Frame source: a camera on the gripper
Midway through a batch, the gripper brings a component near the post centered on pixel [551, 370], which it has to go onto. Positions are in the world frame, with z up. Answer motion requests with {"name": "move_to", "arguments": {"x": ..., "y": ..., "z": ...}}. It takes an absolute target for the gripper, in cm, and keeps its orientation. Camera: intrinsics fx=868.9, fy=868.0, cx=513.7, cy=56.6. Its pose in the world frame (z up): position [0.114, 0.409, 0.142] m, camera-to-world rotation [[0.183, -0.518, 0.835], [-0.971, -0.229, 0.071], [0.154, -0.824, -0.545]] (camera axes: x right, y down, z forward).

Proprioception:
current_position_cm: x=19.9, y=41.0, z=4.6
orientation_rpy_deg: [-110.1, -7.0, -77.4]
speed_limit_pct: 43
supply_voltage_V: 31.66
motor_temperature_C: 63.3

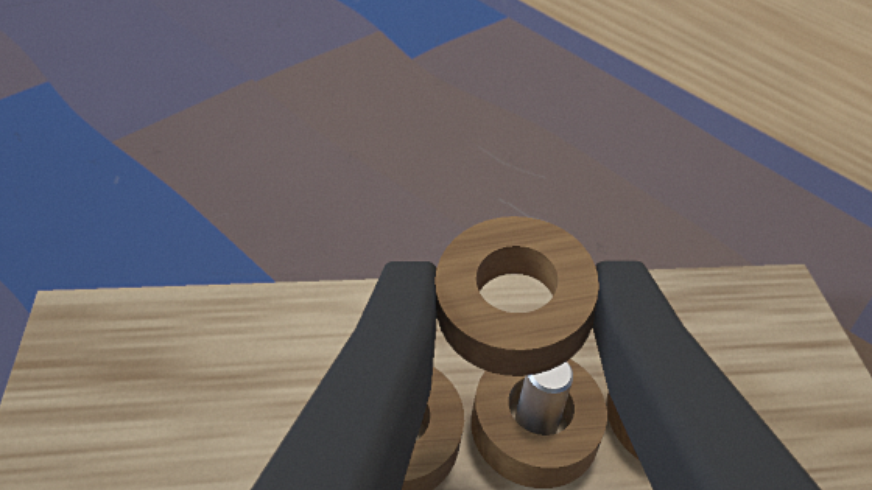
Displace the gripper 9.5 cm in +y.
{"name": "move_to", "arguments": {"x": 19.9, "y": 50.5, "z": 4.6}}

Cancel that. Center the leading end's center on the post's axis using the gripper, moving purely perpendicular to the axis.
{"name": "move_to", "arguments": {"x": 20.7, "y": 40.2, "z": 4.6}}
